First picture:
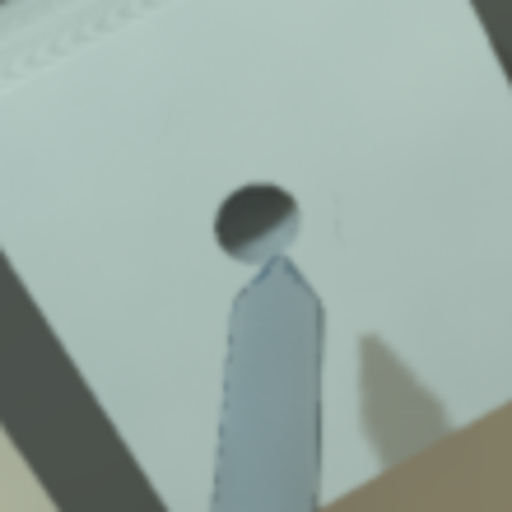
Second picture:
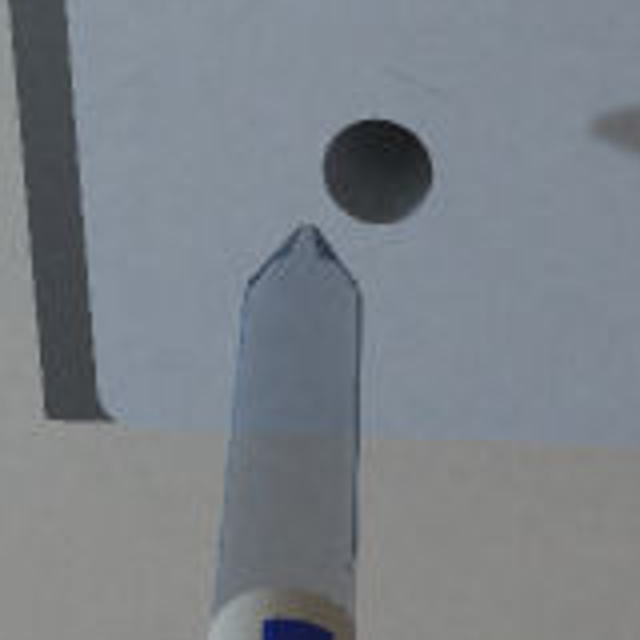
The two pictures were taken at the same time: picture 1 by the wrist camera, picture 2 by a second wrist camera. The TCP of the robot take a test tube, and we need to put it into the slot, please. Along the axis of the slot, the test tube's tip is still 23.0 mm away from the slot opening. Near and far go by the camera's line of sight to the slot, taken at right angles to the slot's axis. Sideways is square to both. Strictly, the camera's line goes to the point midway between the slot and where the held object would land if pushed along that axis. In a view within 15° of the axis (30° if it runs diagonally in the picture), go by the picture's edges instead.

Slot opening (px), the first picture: [258, 224]
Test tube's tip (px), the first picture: [280, 262]
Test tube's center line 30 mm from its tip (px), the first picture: [270, 427]
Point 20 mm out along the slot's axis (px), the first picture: [278, 278]
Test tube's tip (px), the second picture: [306, 235]
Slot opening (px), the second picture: [377, 172]
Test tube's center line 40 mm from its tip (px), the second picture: [289, 533]
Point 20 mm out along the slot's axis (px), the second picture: [343, 238]
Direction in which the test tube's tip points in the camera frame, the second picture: [-0.04, -0.50, 0.87]
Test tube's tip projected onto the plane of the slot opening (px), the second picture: [349, 159]
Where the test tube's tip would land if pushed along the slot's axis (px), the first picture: [257, 202]
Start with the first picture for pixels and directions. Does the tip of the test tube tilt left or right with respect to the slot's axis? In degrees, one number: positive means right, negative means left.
15
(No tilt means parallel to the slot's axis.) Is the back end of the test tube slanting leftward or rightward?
It slants leftward.
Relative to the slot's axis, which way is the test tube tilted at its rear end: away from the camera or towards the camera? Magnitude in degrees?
Away, 11°
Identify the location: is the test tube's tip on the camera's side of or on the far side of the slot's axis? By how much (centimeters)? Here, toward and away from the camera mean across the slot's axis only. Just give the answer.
Camera's side, 0.3 cm
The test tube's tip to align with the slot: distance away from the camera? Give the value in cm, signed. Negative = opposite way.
0.3
